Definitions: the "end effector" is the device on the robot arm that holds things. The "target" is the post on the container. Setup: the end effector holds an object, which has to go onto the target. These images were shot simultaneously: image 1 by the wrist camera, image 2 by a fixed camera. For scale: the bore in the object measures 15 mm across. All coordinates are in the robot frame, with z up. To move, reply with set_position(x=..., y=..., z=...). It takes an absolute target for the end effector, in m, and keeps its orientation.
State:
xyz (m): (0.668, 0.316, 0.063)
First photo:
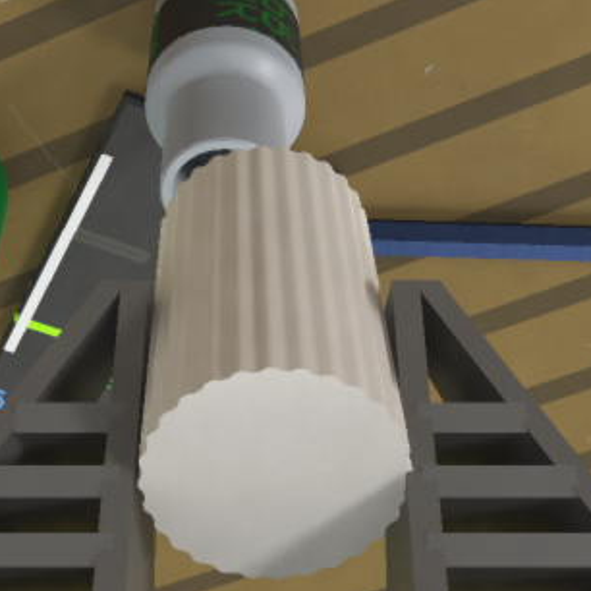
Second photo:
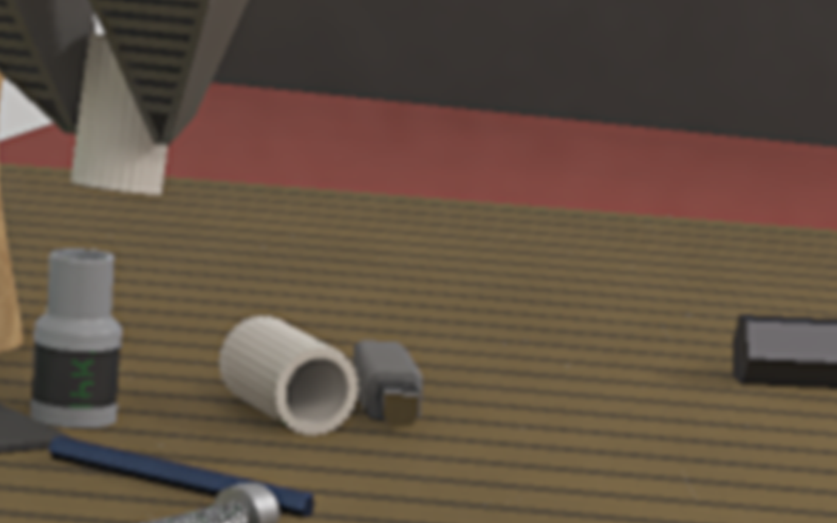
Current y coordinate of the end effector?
0.316
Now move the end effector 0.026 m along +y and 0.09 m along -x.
set_position(x=0.578, y=0.342, z=0.063)
